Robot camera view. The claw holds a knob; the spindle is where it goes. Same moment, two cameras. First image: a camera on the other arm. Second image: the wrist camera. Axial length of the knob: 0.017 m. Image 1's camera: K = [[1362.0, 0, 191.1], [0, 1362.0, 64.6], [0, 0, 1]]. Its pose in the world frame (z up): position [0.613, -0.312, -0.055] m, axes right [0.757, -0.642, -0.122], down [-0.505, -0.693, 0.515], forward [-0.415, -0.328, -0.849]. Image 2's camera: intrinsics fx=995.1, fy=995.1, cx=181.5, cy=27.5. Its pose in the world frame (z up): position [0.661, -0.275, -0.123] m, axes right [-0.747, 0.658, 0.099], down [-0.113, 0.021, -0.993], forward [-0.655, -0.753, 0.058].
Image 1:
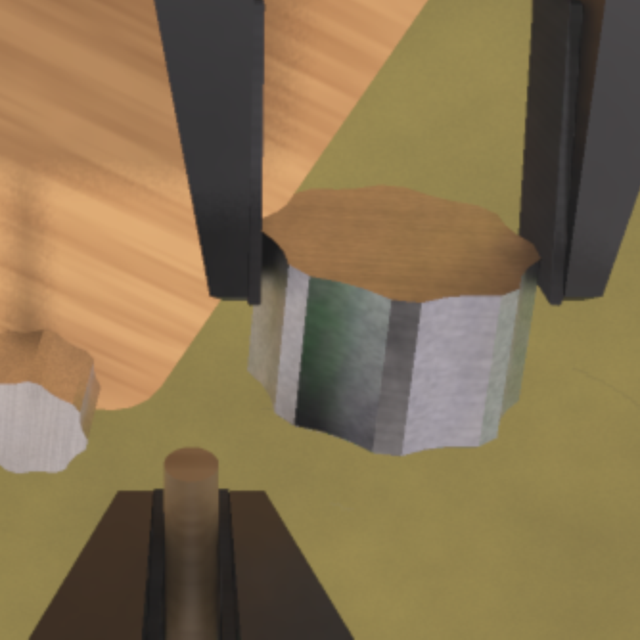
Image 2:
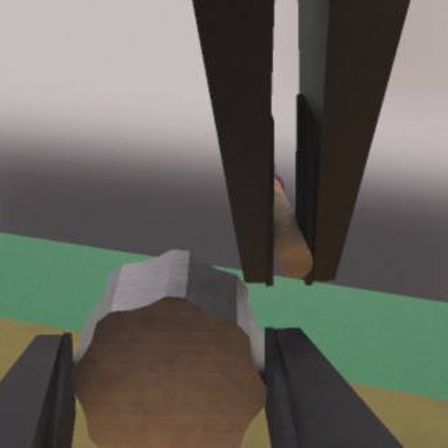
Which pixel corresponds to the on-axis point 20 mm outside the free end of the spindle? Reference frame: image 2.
[315, 312]
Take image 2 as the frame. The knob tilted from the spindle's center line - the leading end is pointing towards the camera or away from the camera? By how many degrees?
towards, 3 degrees
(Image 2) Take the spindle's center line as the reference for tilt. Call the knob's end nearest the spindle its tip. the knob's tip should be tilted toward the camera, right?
no
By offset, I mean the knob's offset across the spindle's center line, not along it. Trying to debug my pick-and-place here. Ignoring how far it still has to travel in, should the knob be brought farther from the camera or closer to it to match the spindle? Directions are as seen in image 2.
Closer
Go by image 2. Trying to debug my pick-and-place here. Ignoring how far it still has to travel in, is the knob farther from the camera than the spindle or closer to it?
Farther
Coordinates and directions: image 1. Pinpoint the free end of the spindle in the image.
[191, 464]
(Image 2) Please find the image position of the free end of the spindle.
[296, 262]
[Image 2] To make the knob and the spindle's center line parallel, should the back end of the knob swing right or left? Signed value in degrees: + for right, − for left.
+4
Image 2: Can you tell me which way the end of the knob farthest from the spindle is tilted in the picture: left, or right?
Left
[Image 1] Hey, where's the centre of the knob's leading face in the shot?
[381, 381]
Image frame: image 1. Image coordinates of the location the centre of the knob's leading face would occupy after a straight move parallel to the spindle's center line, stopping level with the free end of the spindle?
[379, 405]
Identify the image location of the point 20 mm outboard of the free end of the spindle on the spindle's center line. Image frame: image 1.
[191, 288]
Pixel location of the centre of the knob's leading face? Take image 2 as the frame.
[174, 332]
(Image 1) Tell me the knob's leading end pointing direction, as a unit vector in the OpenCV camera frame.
[-0.07, 0.95, 0.30]
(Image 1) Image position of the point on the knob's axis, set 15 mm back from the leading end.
[397, 251]
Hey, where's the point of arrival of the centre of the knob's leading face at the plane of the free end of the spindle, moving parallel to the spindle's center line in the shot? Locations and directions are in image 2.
[173, 324]
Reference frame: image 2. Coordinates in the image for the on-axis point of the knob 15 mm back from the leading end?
[168, 382]
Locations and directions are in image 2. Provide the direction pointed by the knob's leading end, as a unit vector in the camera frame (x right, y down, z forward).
[0.04, -0.19, 0.98]
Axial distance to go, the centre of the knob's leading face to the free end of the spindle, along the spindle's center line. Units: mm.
3.0 mm
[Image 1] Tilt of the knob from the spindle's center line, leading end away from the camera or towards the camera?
towards
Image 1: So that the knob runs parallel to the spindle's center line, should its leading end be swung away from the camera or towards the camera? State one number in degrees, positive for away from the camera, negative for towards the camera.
+4
